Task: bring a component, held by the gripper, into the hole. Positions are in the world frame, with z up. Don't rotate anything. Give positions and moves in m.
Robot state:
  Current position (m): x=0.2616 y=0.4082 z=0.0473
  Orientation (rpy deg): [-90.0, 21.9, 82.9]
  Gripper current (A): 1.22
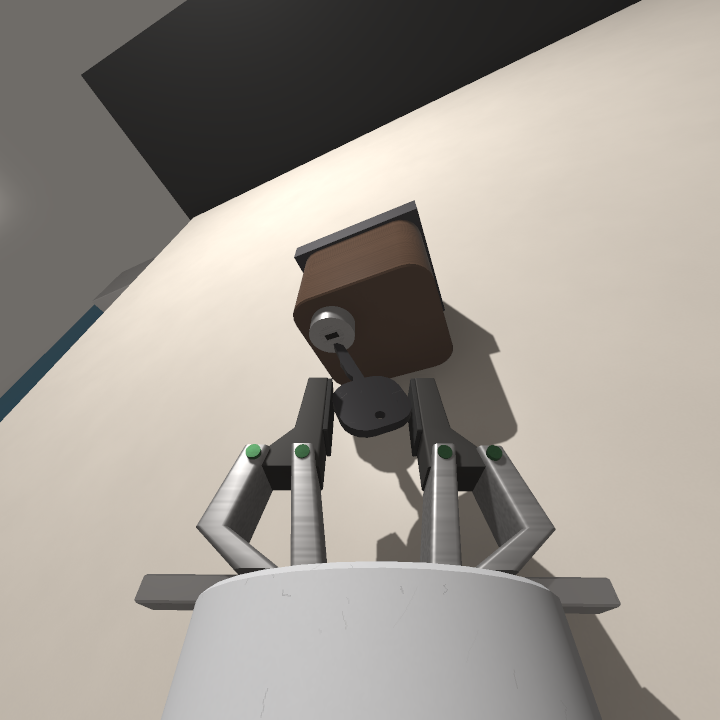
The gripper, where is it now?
x=0.2616 y=0.4082 z=0.0473
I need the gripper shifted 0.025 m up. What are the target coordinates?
x=0.2616 y=0.4082 z=0.0723
